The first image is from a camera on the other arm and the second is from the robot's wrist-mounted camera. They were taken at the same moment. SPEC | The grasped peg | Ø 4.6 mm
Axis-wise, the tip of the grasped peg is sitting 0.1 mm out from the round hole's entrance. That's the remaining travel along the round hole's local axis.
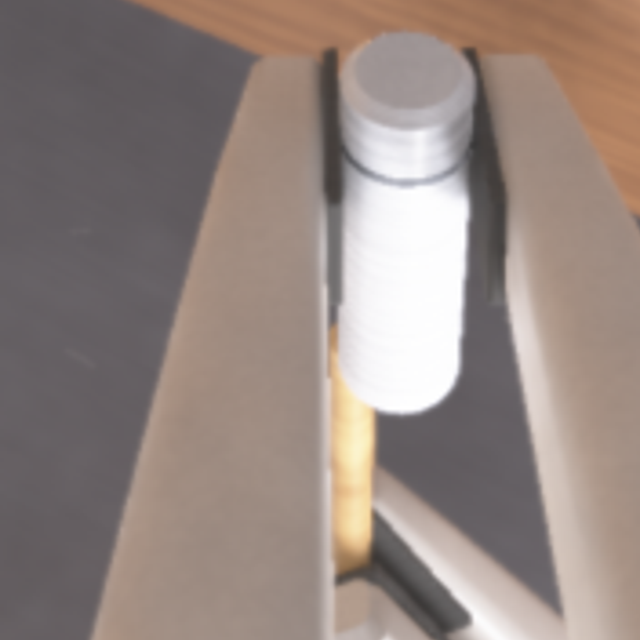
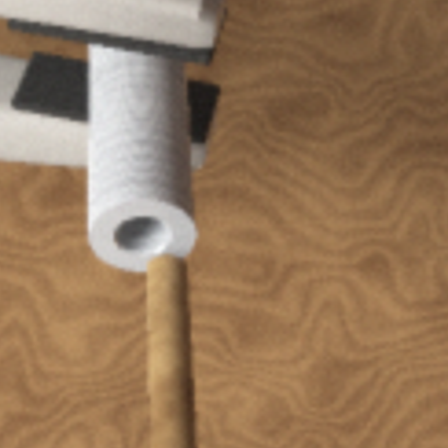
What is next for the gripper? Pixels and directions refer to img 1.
Shift the grasped peg 5 mm right and 2 mm to the near side. Then slide it straight in.
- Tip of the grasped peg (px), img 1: [352, 333]
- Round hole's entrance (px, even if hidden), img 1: [397, 356]
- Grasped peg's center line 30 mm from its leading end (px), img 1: [349, 519]
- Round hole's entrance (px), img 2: [142, 236]
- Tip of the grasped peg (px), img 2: [166, 263]
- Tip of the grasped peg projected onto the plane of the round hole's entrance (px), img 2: [166, 262]
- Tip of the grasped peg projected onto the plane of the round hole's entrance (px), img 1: [352, 332]
